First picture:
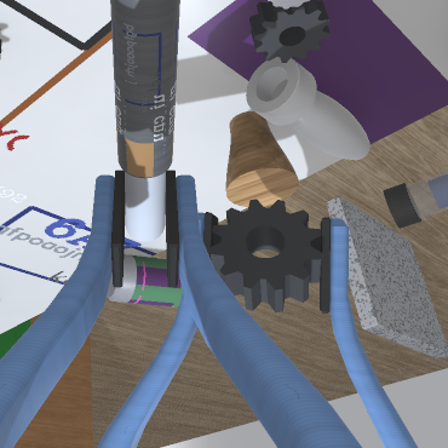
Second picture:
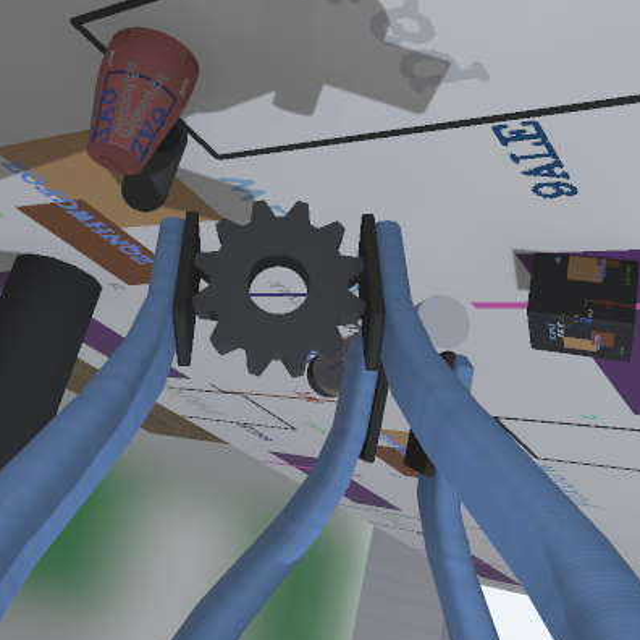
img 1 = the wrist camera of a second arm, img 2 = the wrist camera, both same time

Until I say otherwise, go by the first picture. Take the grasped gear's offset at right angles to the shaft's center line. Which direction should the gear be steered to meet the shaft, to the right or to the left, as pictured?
It should be steered to the left.

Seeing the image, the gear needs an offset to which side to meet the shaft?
The left

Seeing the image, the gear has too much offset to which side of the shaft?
The right

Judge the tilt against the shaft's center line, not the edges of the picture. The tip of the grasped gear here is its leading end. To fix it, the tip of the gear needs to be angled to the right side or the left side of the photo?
It needs to be angled to the right side.

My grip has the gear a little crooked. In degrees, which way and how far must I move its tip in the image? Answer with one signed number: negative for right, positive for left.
-10°

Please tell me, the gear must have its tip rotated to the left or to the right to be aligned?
To the right.
